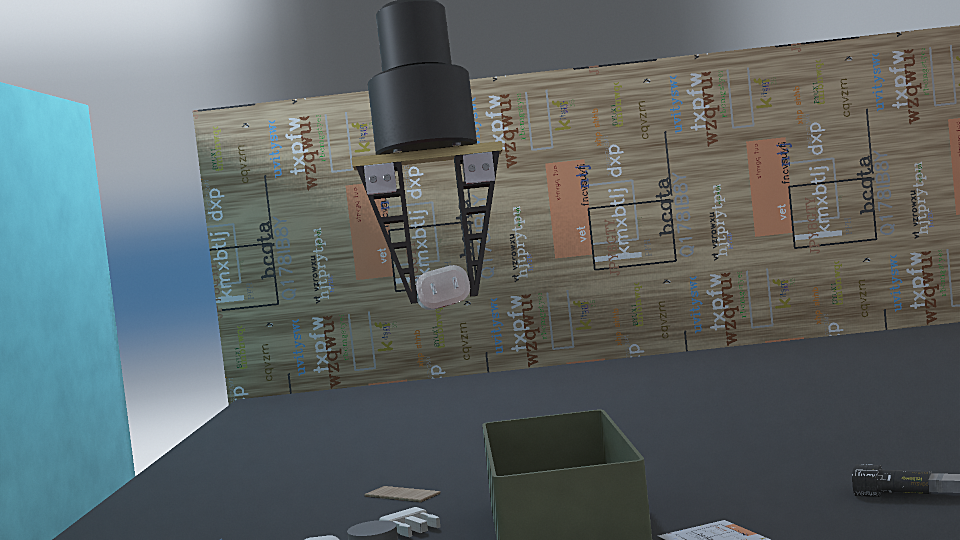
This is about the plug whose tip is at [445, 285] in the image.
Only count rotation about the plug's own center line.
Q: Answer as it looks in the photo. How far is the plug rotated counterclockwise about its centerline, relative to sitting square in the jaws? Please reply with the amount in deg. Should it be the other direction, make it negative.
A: 9

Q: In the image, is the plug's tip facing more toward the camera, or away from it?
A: toward

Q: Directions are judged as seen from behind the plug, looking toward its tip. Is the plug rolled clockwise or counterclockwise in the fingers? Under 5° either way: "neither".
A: clockwise

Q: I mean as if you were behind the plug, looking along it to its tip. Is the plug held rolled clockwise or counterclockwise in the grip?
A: clockwise

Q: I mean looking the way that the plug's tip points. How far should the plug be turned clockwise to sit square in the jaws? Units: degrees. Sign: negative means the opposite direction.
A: -9
